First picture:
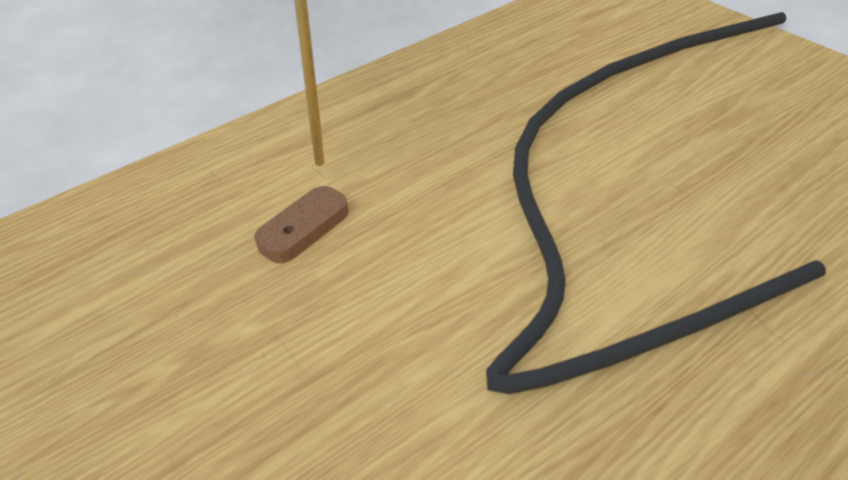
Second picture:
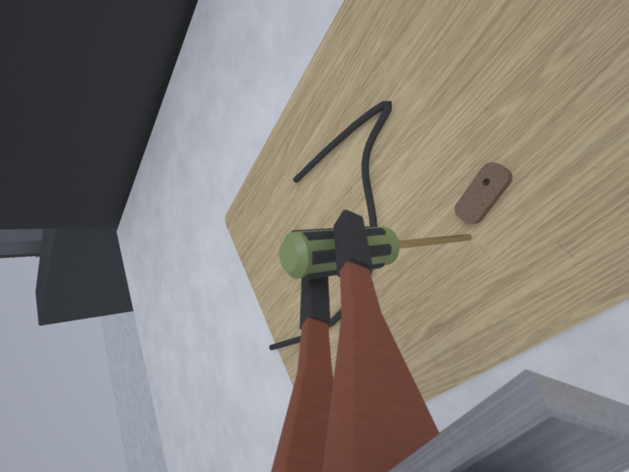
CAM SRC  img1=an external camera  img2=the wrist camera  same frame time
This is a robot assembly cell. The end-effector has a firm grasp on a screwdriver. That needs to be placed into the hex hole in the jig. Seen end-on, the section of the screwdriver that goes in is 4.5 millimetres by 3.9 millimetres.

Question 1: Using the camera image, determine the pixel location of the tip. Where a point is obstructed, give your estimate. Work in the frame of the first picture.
x=319, y=163
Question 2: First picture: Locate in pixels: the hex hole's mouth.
x=288, y=229
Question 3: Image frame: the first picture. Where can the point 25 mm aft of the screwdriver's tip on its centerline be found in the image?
x=313, y=113
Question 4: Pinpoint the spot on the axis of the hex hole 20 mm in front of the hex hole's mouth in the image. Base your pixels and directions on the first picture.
x=278, y=191
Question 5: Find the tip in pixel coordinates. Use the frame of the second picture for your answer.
x=469, y=237
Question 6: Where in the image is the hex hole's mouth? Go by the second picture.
x=486, y=182
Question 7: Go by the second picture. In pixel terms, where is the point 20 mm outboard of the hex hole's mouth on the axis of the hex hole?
x=471, y=179
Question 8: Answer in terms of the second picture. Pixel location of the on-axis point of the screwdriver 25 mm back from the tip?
x=446, y=239
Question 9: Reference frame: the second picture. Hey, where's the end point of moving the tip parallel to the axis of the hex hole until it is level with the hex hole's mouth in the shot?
x=473, y=236
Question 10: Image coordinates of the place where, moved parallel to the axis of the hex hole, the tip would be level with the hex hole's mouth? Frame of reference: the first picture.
x=321, y=173
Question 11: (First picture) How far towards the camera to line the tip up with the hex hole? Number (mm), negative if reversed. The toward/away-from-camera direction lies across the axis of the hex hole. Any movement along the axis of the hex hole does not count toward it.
+30.4
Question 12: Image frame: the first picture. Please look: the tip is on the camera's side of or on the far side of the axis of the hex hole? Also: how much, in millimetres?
30.4 mm to the far side
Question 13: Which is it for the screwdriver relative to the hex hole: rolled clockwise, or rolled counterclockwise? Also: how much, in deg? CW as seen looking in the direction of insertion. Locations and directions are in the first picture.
Unclear from this view: probably between 23° clockwise and 8° counterclockwise. I'd look again from closer, or from another side.
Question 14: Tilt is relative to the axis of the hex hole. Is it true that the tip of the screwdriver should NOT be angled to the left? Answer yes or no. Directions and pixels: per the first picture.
yes
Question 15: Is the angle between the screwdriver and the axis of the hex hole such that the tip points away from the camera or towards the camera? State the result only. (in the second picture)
Towards
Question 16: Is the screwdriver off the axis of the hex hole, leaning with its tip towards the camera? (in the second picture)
Yes
